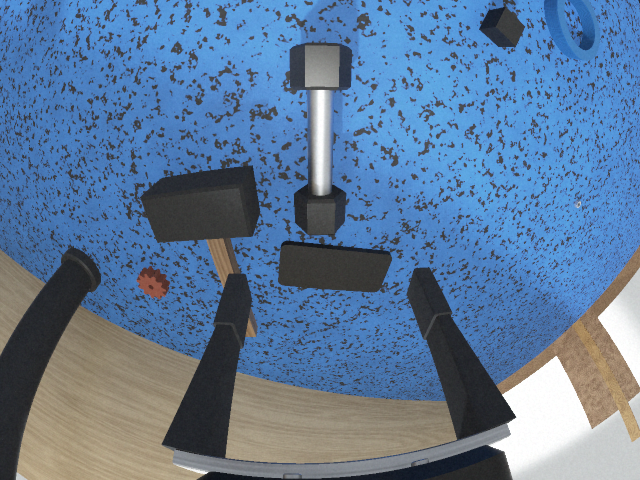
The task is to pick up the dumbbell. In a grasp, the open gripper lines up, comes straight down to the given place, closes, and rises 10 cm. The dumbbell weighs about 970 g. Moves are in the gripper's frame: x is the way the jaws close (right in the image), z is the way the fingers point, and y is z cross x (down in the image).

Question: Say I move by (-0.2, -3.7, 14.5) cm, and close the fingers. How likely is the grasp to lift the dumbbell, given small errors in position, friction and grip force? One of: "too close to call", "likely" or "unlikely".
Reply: too close to call

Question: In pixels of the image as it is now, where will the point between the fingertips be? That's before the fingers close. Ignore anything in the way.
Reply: (317, 145)
